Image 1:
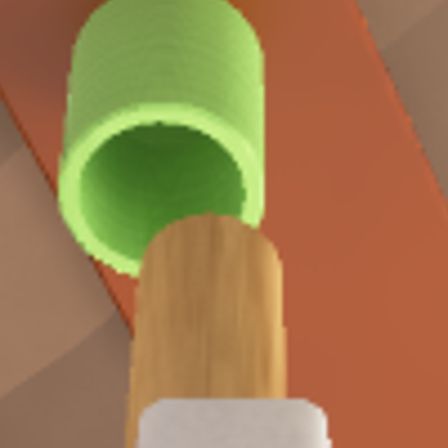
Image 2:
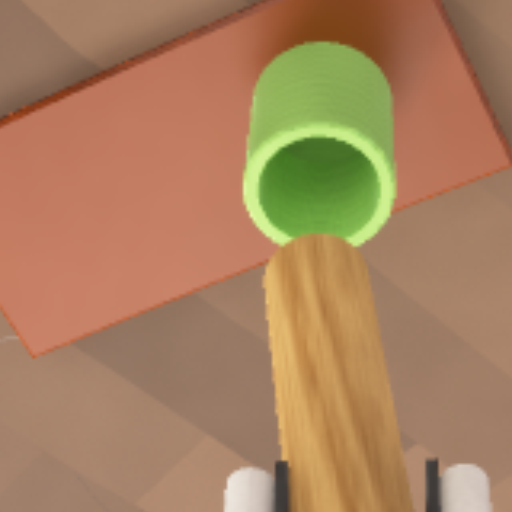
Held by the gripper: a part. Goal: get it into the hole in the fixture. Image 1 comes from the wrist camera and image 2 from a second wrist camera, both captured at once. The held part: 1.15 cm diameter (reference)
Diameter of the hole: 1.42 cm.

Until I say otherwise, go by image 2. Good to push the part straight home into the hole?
No. Swing the part's back end 5° left, pivoting on its leading end. Move the part 4.2 mm closer to the camera. Then push it straight in.
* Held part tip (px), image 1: (210, 277)
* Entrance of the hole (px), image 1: (161, 194)
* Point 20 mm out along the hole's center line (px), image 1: (155, 327)
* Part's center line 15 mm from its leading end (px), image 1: (207, 370)
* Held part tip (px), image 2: (316, 278)
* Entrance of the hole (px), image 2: (319, 190)
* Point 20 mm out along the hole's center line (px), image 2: (315, 281)
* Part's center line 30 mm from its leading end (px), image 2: (339, 437)
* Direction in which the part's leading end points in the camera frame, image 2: [-0.09, -0.62, 0.78]
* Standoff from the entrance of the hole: 12.5 mm
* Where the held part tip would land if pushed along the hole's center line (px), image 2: (318, 222)
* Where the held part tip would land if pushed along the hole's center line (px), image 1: (211, 197)
